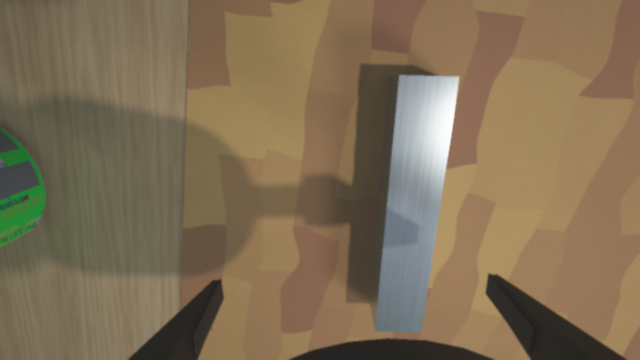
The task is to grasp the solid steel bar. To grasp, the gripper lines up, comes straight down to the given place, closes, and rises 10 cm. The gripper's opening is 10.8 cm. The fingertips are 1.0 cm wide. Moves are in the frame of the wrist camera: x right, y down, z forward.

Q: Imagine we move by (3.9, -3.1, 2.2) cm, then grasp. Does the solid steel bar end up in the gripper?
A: No

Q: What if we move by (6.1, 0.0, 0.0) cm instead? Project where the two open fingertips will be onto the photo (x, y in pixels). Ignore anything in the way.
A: (370, 288) and (636, 283)

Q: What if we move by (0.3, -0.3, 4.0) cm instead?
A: (250, 258) and (453, 253)

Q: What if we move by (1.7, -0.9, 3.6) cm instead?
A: (275, 248) and (484, 243)

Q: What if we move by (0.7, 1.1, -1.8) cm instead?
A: (227, 336) and (532, 330)
